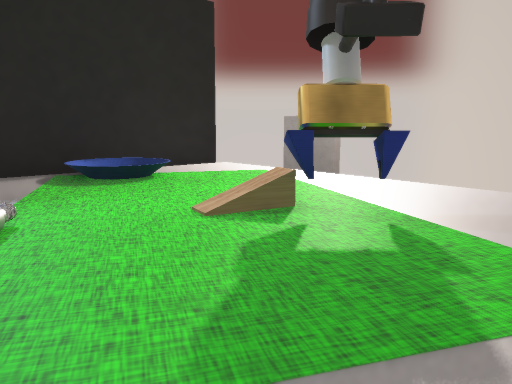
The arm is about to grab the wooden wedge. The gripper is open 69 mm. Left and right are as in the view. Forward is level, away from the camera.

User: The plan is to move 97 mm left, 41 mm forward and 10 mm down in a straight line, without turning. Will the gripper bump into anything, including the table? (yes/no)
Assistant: yes
